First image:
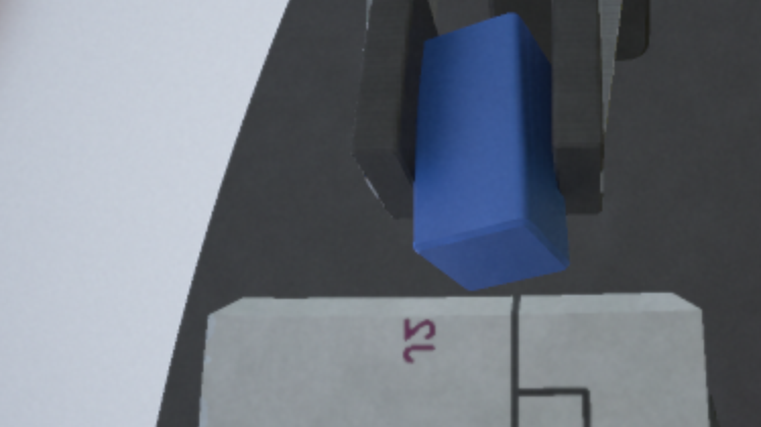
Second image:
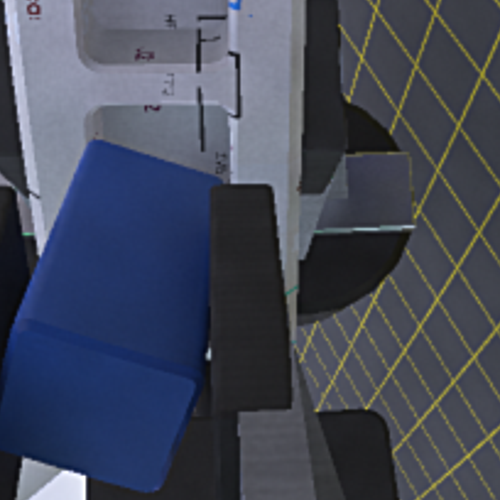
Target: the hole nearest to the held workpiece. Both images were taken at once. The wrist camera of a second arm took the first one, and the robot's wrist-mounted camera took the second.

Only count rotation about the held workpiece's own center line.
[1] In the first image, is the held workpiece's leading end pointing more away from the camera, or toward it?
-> toward

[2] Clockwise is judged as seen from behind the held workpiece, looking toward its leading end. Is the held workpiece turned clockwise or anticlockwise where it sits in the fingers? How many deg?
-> clockwise, 19 deg

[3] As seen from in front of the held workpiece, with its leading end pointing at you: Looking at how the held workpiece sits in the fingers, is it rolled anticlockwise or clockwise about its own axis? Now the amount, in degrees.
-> anticlockwise, 19 deg
